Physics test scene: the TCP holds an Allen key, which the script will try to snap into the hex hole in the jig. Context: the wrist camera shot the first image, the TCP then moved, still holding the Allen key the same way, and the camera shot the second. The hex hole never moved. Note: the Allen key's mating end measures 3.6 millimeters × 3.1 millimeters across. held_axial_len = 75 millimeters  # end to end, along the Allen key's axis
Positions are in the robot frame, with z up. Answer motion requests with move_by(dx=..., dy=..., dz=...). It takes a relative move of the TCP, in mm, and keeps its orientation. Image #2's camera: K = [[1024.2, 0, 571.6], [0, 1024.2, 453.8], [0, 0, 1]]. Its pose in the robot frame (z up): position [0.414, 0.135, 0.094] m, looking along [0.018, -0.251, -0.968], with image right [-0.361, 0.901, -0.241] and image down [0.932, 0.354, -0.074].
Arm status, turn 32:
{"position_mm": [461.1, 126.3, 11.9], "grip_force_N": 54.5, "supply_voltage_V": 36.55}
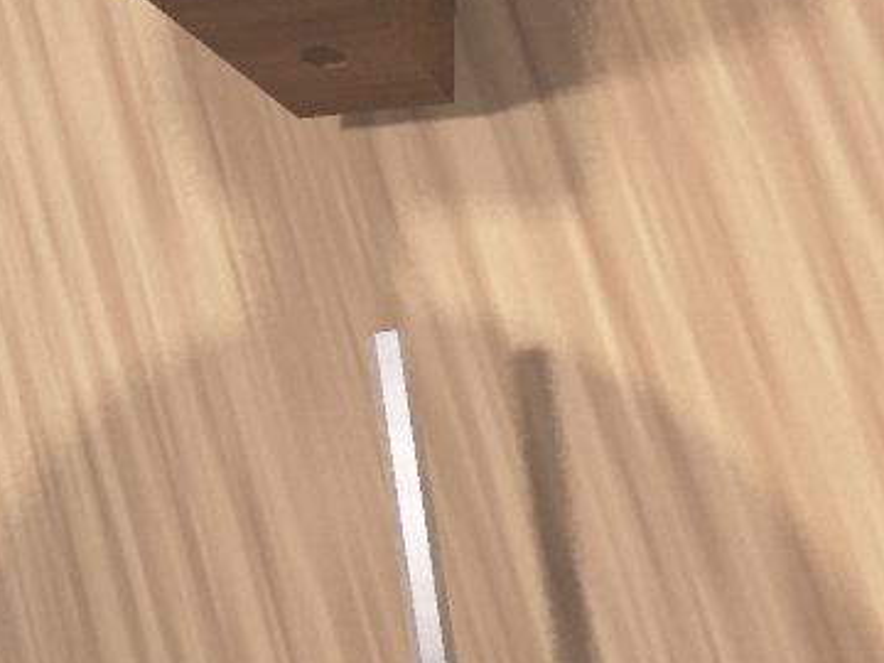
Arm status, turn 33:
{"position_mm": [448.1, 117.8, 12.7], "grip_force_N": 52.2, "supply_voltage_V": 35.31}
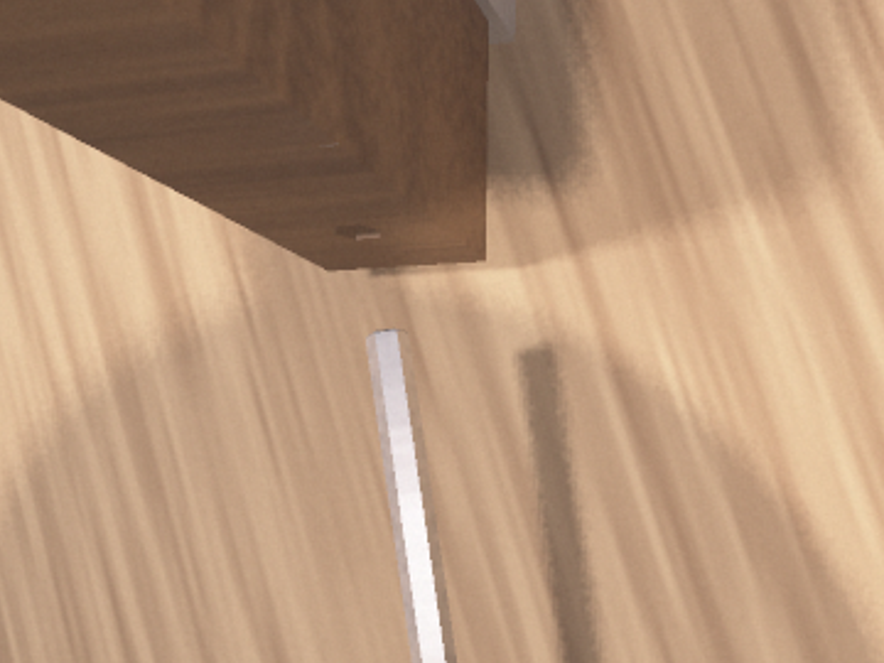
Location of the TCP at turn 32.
[461.1, 126.3, 11.9]

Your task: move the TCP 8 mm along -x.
move_by(dx=-8.0, dy=0.0, dz=0.0)

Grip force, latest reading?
52.2 N

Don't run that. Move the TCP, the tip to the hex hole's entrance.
move_by(dx=-7.1, dy=-6.1, dz=-0.5)
